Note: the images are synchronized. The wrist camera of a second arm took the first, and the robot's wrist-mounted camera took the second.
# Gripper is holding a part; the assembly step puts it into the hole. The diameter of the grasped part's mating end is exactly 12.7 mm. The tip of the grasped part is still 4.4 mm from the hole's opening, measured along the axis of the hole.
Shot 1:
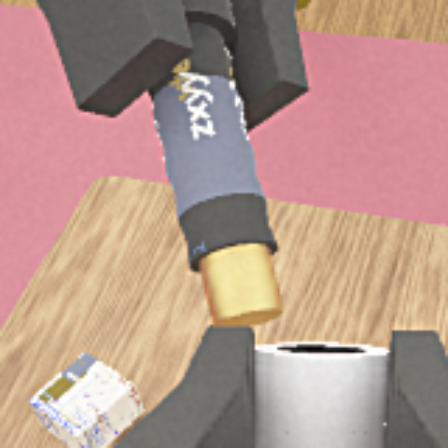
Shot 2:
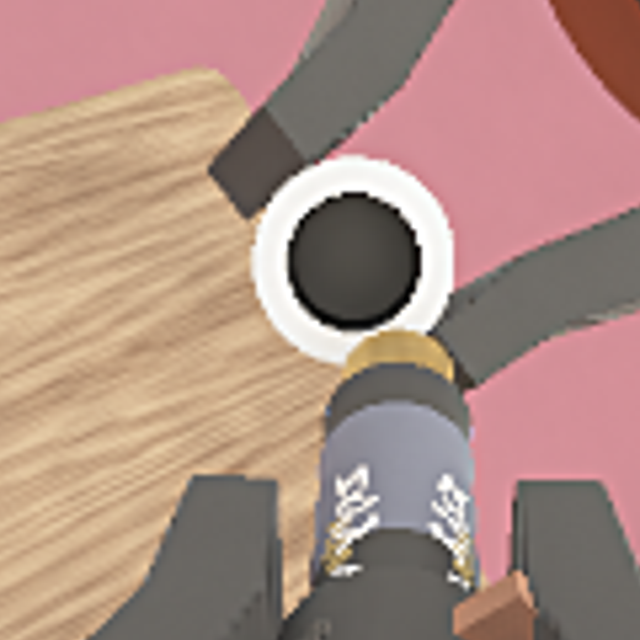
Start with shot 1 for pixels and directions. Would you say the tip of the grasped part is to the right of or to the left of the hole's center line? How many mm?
left, 12 mm

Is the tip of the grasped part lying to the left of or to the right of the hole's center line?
left

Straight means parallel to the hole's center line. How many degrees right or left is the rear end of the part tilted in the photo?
15° left.

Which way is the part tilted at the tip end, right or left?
Right

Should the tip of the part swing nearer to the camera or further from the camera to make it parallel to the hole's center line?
further

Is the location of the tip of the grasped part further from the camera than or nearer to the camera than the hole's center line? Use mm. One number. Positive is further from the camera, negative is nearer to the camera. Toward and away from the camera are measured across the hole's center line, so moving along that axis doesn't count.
4
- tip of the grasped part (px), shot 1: [249, 319]
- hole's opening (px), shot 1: [321, 349]
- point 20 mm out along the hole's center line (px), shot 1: [324, 228]
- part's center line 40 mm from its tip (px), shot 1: [195, 104]
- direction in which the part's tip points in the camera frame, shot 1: [0.24, 0.97, -0.08]
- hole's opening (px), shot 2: [353, 263]
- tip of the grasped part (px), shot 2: [397, 377]
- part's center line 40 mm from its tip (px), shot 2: [394, 588]
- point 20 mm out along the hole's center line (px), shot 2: [353, 273]
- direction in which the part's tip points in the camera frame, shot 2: [0.03, -0.63, 0.78]
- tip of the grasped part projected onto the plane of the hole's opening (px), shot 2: [396, 372]
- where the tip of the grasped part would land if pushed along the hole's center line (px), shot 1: [249, 345]
